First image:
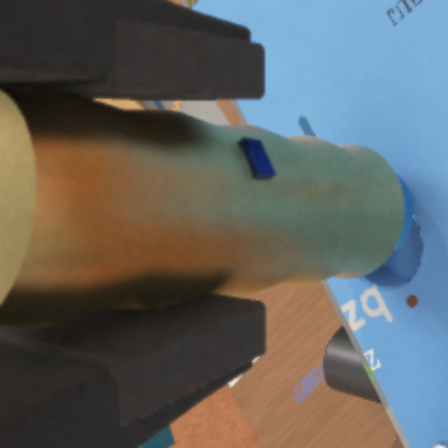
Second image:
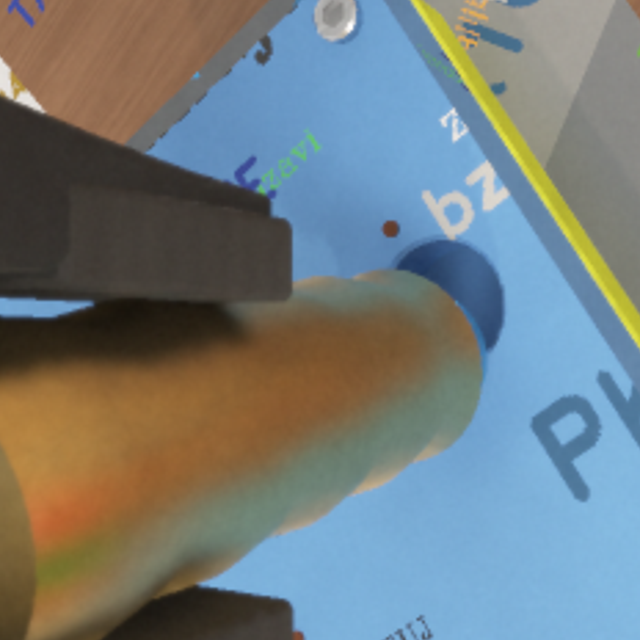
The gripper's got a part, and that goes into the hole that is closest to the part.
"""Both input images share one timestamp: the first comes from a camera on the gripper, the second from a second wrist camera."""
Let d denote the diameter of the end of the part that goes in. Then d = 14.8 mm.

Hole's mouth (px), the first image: [381, 242]
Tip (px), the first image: [377, 211]
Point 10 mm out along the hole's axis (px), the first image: [344, 253]
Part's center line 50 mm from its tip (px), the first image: [67, 206]
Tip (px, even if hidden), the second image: [430, 355]
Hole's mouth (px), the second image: [439, 306]
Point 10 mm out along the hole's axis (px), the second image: [396, 303]
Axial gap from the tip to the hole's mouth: 2 mm
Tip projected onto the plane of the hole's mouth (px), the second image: [437, 355]
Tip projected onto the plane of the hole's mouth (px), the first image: [383, 209]
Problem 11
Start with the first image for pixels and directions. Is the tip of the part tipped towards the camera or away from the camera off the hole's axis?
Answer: Away
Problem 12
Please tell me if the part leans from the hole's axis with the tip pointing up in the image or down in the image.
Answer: Down
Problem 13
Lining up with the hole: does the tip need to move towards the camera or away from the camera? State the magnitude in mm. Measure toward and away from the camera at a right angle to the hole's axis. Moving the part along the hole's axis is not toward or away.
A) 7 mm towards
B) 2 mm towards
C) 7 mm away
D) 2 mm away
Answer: D
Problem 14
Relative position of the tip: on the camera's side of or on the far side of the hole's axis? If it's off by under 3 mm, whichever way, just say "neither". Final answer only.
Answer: neither
